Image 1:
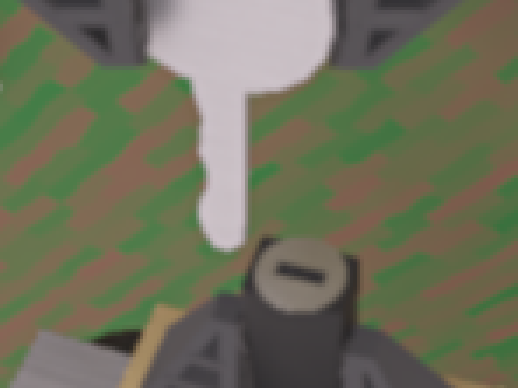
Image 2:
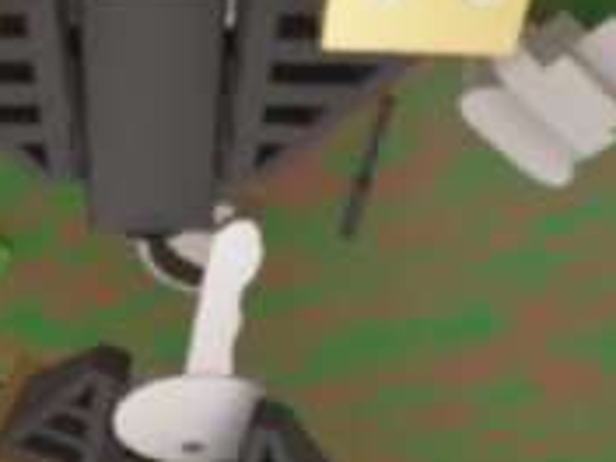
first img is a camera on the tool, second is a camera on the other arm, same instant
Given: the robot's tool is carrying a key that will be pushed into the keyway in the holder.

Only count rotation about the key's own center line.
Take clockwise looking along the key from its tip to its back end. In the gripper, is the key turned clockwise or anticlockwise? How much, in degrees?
19.8° anticlockwise
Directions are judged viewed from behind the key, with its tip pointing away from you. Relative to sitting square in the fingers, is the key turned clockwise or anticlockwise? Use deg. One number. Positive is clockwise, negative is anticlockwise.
19.8
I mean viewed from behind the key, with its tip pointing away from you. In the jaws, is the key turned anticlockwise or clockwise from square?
clockwise
